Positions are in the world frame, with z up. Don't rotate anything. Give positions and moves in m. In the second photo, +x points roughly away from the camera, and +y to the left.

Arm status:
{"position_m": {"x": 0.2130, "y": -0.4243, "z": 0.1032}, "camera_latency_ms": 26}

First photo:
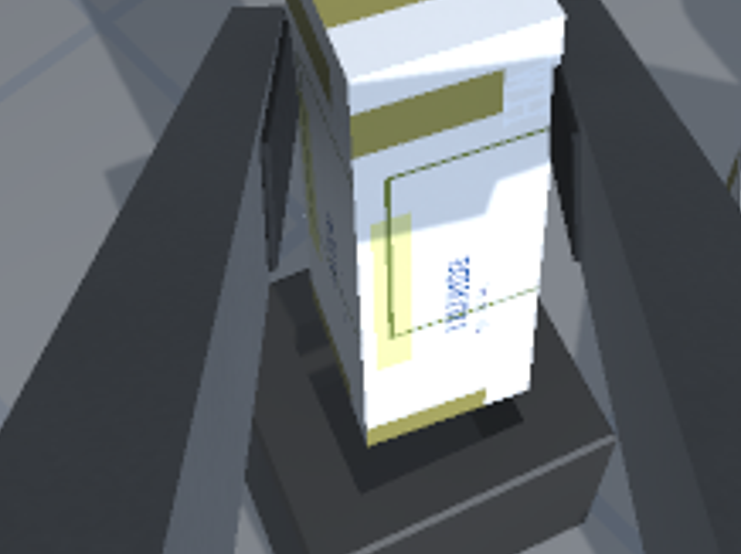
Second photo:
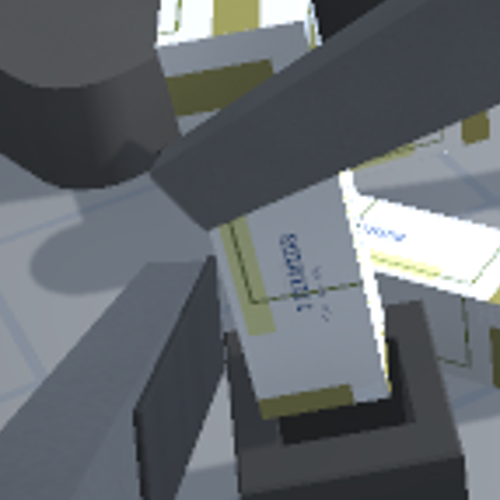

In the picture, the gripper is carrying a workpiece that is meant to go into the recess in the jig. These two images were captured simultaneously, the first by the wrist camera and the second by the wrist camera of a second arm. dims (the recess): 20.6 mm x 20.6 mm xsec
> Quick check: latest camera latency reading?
26 ms
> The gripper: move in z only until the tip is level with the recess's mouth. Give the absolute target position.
{"x": 0.2130, "y": -0.4243, "z": 0.0999}
